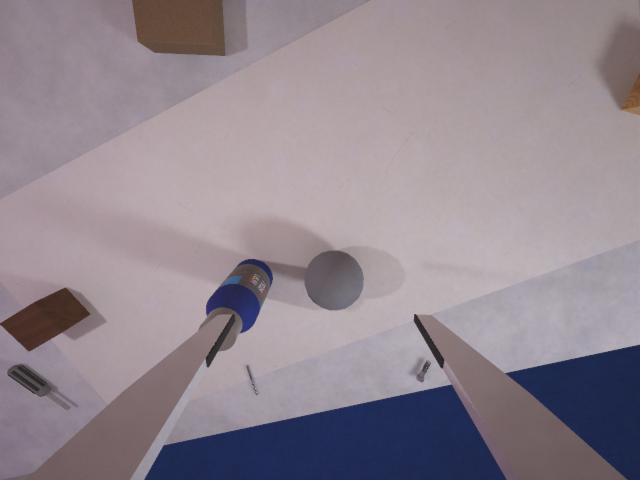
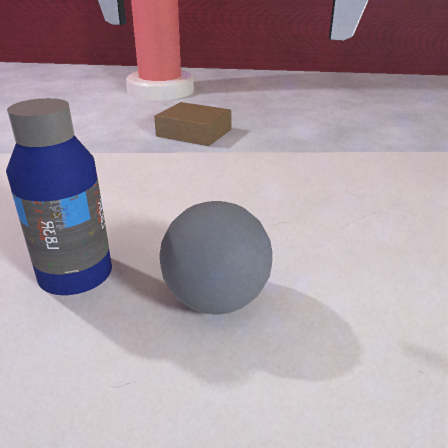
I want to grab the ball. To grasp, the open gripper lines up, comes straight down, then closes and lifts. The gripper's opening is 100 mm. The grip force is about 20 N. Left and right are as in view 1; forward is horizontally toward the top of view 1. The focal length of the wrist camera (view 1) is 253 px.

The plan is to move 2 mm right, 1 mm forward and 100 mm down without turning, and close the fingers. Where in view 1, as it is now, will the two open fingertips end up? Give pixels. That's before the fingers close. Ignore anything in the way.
(272, 254) and (379, 254)

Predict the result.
A finger catches its edge, and pushes it aside.

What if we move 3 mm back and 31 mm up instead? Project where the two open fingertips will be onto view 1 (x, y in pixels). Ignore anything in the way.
(212, 363) and (437, 364)

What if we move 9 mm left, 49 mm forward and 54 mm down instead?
(241, 213) and (382, 213)

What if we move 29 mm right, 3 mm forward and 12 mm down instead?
(288, 301) and (455, 301)
